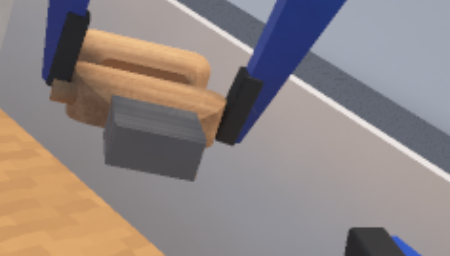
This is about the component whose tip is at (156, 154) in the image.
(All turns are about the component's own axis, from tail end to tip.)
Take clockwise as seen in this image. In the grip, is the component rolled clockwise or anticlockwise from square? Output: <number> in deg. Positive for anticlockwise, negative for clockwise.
7
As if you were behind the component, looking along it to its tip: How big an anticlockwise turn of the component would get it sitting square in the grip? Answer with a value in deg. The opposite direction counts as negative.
7
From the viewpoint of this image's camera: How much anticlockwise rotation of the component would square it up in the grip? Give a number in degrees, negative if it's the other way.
-7
